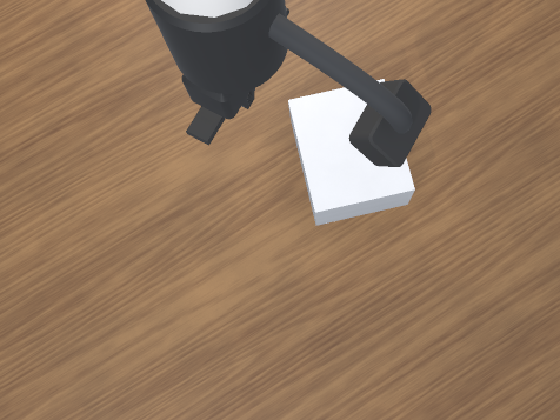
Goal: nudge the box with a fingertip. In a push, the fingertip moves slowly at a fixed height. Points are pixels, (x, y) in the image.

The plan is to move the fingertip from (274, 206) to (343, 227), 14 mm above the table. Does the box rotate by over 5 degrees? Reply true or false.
true
